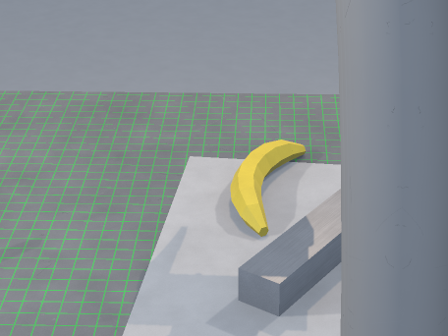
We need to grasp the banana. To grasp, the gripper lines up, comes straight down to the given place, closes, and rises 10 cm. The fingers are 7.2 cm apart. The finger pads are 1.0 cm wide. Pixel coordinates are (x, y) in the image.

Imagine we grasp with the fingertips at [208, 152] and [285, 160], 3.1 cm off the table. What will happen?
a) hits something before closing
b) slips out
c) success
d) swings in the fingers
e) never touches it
e
